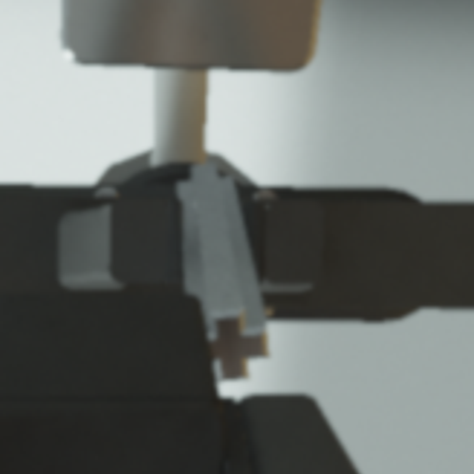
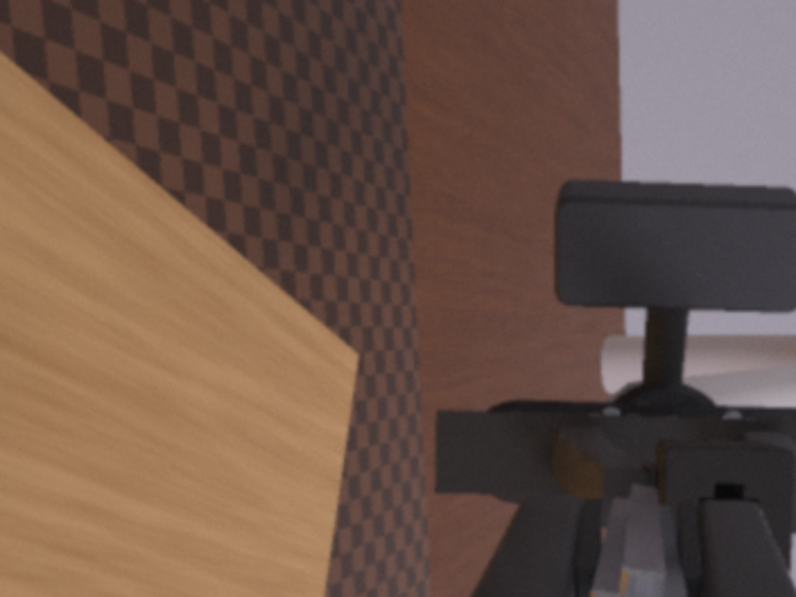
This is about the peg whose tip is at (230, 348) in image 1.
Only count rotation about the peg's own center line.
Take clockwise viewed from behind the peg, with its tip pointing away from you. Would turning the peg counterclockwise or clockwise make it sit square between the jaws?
counterclockwise
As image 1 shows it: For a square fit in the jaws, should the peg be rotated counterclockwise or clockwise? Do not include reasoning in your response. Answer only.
clockwise
